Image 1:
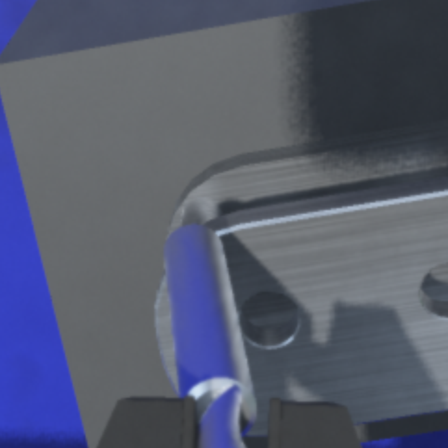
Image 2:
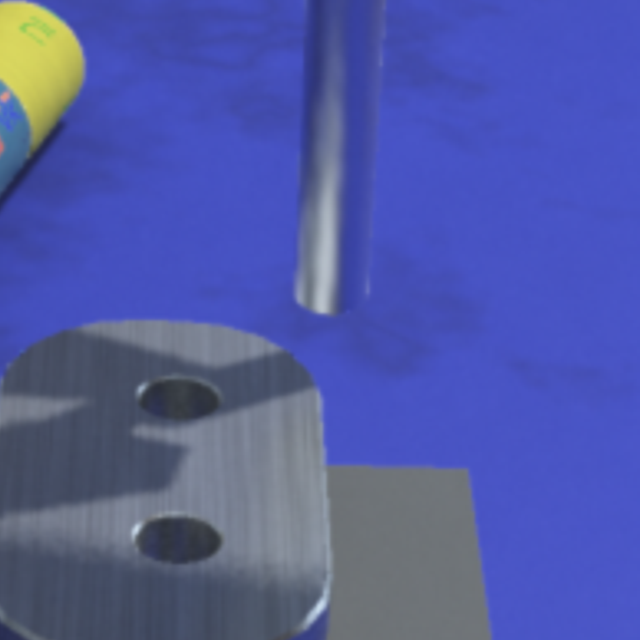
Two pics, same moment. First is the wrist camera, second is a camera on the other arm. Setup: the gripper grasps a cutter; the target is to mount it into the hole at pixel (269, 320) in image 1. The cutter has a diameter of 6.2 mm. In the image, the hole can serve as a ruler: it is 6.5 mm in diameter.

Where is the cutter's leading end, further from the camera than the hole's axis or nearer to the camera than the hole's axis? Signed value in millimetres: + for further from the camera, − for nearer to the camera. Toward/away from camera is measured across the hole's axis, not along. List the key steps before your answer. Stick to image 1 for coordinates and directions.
Image 1: leading end at [192, 249], hole at [269, 320]
Image 2: leading end at [330, 298], hole at [179, 397]
Let g be the gap along the axis, d the offset away from image 1's camera, and s the offset to the right in image 1
s ≈ -8.6 mm
In image 1 it looks -7.3 mm out along the axis: 0.42 g + 0.91 d + 0.06 s = -7.3
In image 2 it looks 8.6 mm out along the axis: 0.85 g + 0.11 d - 0.51 s = 8.6
Solving: g = 6.3 mm, d = -10.4 mm
So: -10.4
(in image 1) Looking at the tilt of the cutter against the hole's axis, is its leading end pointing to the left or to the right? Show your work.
Leading end at [192, 249]
30 mm back along its center line: [214, 382]
If it were straight, that would be at [175, 382]
The difference has a component of 38.5 px to the right
At about 11.73 px/mm, that's 38.5 / 11.73 = 3.3 mm
Its tail end leans asin(3.3 / 30) = 6° that way, so its leading end points to the left
So: Left
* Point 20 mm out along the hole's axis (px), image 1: [268, 406]
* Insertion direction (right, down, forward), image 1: [0.00, -0.36, 0.93]
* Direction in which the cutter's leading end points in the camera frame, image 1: [-0.11, -0.36, 0.93]
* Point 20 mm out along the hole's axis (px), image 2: [189, 180]
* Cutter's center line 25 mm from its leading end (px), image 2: [343, 40]
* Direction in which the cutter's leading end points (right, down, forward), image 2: [-0.06, 0.84, 0.54]
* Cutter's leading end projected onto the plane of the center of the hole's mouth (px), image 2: [326, 364]
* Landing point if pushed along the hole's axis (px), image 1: [195, 227]
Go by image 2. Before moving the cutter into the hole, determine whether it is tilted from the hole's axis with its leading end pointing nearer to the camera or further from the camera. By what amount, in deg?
Further, 6 deg
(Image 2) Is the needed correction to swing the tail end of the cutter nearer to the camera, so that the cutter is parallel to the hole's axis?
No
